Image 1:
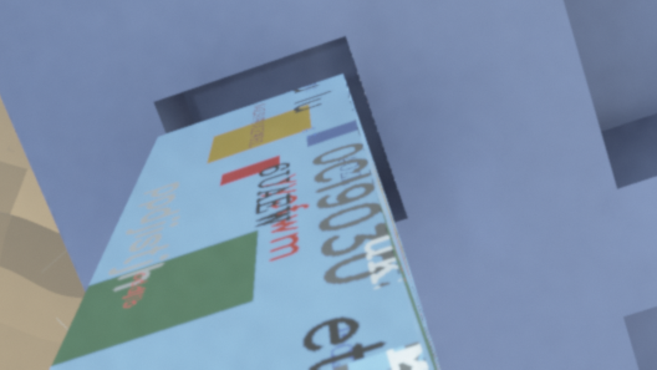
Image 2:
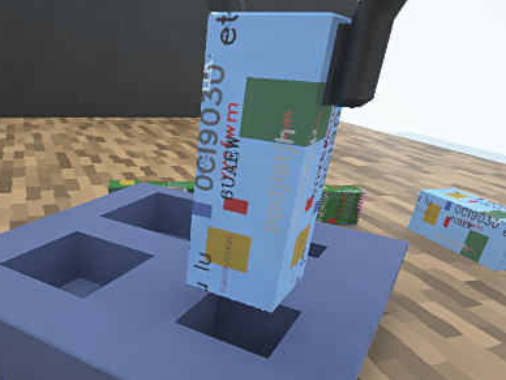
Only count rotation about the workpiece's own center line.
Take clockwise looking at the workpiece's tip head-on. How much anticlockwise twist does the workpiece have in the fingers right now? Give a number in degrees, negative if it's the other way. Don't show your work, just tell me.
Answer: -19
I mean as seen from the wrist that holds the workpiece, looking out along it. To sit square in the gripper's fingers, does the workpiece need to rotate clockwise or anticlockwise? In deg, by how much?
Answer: 19° clockwise
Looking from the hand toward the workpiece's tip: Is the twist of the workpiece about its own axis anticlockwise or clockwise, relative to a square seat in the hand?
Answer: Anticlockwise
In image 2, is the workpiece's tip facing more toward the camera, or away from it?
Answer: Away
